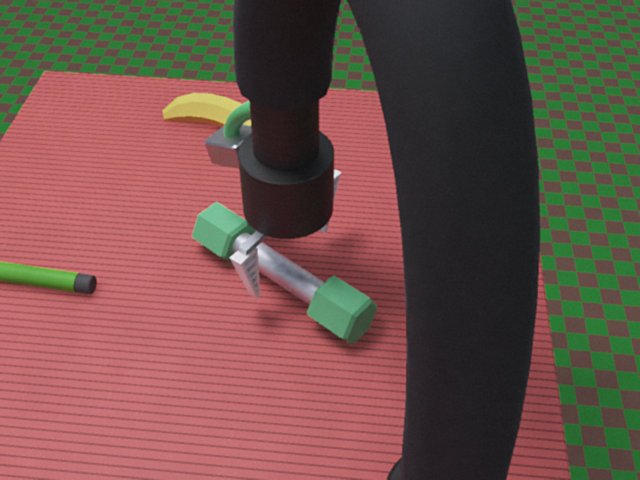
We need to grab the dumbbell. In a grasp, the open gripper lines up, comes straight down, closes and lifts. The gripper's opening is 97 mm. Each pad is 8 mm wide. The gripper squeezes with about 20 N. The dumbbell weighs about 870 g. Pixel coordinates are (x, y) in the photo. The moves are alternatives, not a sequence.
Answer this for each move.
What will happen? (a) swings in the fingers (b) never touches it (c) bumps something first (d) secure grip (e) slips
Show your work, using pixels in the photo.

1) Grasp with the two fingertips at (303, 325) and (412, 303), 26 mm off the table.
Way in: clear.
The fingers overlap it by 15 mm from their tips.
They meet a corner or a slope.
That's too steep for friction to hold.
Answer: e

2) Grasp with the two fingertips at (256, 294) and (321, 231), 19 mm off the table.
Way in: clear.
The fingers overlap it by 13 mm from their tips.
Width at the pads: 23 mm
Once gripped, the pads press on it head-on.
Weight: about 870 g
Center of mass: (280, 269), 0 mm horizontally from the middle of where it's gripped
The pads can hold that.
Answer: d
